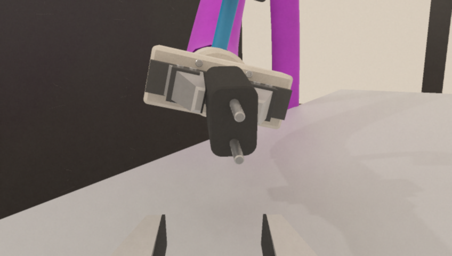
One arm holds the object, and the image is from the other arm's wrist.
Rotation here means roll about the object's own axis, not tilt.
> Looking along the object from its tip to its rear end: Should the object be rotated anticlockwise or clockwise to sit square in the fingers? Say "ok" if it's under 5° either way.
Clockwise
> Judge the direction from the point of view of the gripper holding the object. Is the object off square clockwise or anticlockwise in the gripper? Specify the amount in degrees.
14° clockwise
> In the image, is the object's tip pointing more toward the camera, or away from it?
Toward
